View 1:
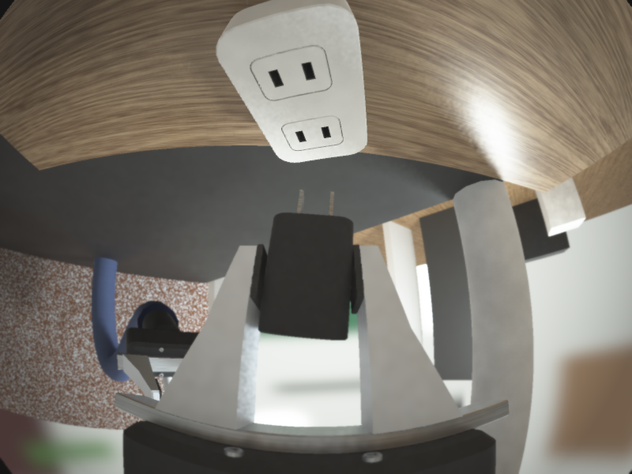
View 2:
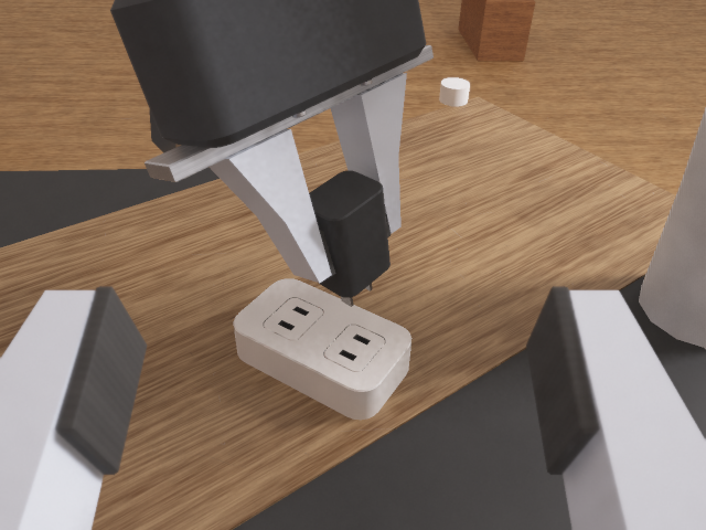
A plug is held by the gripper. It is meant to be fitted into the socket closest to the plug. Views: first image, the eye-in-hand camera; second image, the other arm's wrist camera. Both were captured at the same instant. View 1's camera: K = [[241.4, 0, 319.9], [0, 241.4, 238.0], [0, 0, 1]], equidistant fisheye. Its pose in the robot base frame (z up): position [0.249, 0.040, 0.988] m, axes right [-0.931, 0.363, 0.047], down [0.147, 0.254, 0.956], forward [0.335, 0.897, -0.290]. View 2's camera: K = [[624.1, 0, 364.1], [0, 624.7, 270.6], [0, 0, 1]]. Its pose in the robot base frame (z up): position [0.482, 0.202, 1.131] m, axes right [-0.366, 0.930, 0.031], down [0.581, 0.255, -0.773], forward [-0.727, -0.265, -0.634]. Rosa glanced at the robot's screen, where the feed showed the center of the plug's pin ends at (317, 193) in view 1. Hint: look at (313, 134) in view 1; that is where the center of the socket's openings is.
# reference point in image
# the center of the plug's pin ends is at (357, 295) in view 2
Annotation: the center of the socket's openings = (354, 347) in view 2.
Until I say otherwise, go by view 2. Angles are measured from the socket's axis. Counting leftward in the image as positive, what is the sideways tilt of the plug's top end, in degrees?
7°
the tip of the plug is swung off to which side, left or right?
right
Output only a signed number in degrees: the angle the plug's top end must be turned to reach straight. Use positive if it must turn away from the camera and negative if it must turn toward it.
3
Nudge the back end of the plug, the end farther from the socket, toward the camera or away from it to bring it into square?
Away from it
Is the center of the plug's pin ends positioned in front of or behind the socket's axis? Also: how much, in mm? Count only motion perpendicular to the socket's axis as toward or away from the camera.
0.3 mm behind
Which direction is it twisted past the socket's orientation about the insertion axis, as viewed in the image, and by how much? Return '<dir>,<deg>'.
clockwise,11
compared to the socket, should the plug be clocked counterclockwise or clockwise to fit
counterclockwise
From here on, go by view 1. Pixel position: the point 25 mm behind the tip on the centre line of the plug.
(311, 249)
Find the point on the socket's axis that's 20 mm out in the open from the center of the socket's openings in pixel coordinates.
(314, 167)
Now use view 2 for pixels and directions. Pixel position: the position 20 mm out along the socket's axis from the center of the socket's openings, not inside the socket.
(355, 317)
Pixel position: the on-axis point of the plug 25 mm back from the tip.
(351, 255)
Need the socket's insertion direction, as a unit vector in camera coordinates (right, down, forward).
[-0.03, 0.77, 0.63]
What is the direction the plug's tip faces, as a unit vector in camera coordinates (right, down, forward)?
[0.10, 0.73, 0.67]
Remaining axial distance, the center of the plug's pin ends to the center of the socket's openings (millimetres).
33.6 mm
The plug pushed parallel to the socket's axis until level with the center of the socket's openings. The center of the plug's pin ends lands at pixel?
(355, 346)
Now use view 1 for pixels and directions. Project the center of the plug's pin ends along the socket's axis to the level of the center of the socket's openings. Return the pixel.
(314, 134)
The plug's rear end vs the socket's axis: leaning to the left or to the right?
left
